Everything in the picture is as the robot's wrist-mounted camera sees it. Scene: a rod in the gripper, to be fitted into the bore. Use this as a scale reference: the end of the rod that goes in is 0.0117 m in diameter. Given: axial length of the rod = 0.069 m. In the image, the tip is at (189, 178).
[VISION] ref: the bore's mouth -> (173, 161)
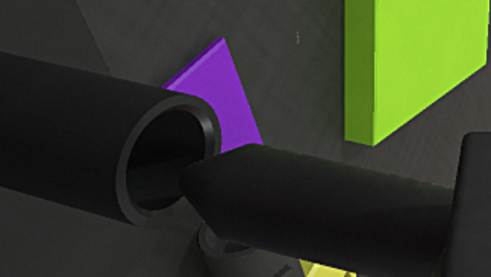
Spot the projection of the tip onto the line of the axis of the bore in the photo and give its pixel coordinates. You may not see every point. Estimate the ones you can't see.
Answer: (189, 165)
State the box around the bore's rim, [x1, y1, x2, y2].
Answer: [131, 110, 210, 212]
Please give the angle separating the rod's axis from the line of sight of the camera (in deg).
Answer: 56.9°
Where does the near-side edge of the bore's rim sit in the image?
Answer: (136, 151)
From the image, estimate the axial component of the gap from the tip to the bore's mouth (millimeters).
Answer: 2.4 mm
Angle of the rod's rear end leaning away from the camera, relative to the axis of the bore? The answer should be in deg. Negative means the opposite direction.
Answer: 5.4
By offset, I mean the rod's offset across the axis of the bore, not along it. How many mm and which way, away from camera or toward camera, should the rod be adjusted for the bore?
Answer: 0.8 mm toward the camera.
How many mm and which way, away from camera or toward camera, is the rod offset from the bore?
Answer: 0.8 mm away from the camera.
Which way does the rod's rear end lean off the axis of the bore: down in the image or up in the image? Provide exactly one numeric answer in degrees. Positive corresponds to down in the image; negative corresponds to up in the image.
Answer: -1.1
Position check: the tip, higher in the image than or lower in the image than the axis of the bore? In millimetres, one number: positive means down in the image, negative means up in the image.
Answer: 1.5
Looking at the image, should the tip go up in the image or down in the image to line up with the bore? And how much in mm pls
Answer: Up, 1.5 mm
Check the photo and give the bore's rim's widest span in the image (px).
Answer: 107 px
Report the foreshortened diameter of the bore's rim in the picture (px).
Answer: 71 px
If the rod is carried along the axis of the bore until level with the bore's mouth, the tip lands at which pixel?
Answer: (173, 174)
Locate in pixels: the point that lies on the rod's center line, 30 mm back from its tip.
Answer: (423, 234)
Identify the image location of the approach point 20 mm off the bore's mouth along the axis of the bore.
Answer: (316, 198)
